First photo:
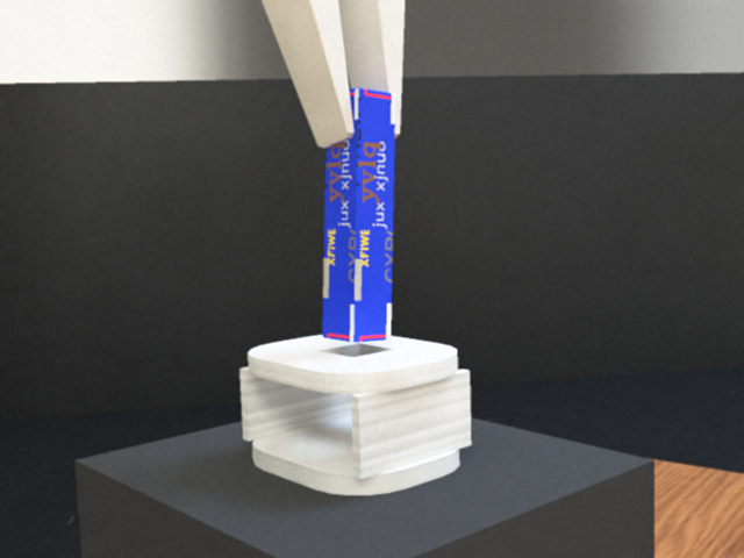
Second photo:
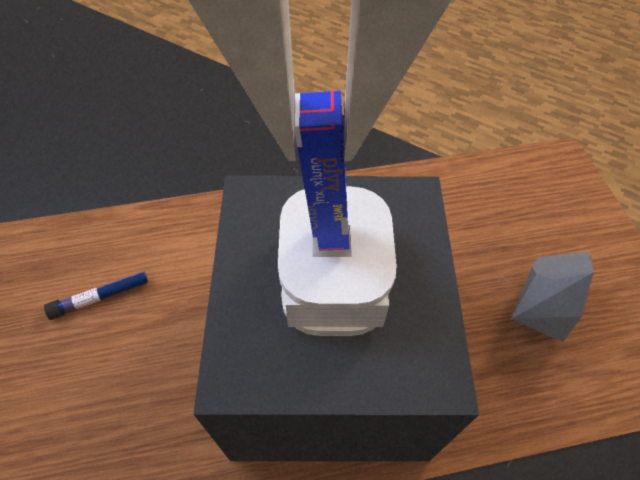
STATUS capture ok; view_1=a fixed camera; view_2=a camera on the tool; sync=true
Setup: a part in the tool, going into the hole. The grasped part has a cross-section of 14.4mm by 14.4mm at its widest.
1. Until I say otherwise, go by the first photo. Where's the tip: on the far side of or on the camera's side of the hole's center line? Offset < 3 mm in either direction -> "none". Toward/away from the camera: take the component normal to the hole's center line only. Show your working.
The first photo: tip at (356, 339), hole at (356, 350)
The second photo: tip at (332, 236), hole at (331, 240)
Let g be the gap along the axis, d the offset away from the first photo's camera, and s the offset to the right in the first photo
s ≈ 0.0 mm
In the first photo it looks 3.3 mm out along the axis: 0.98 g + 0.19 d = 3.3
In the second photo it looks 1.9 mm out along the axis: 0.55 g - 0.67 d + 0.5 s = 1.9
Solving: g = 3.4 mm, d = -0.1 mm
=> none
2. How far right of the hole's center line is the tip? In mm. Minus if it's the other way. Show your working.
Tip at (356, 339), hole at (356, 350)
Gap along the axis ≈ 3.3 mm
Pushed straight in, it lands at (356, 350)
Its miss has a component of 0.0 px right
Scale that way ≈ 3.35 px/mm
Offset = 0.0 / 3.35 = 0.0 mm
=> 0.0
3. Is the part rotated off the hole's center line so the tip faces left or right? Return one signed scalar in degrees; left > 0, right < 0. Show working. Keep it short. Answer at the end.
Tip at (356, 339)
50 mm back along its center line: (359, 170)
If it were straight, that would be at (350, 170)
The difference has a component of 9.2 px right
At about 3.4 px/mm, that's 9.2 / 3.4 = 2.7 mm
Its tail end leans asin(2.7 / 50) = 3° that way, so its tip points left
=> +3
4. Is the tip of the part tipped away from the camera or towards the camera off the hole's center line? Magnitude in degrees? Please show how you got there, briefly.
If it were straight, the part would be seen about 80° from end-on
It's seen about 84° from end-on
Its tail end leans 84 - 80 = 4° away from the camera, so its tip points towards the camera
=> towards, 4°
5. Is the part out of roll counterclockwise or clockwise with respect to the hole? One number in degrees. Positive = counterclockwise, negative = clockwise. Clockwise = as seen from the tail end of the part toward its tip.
0
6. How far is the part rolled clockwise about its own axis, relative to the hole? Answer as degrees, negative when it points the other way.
0
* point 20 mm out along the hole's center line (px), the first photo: (354, 283)
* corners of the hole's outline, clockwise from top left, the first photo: (317, 350), (359, 343), (395, 349), (353, 357)
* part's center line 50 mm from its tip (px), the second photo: (323, 158)
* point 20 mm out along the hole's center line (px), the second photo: (333, 213)
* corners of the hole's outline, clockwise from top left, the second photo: (312, 224), (350, 224), (351, 257), (312, 256)
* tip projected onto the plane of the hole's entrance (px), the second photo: (331, 240)
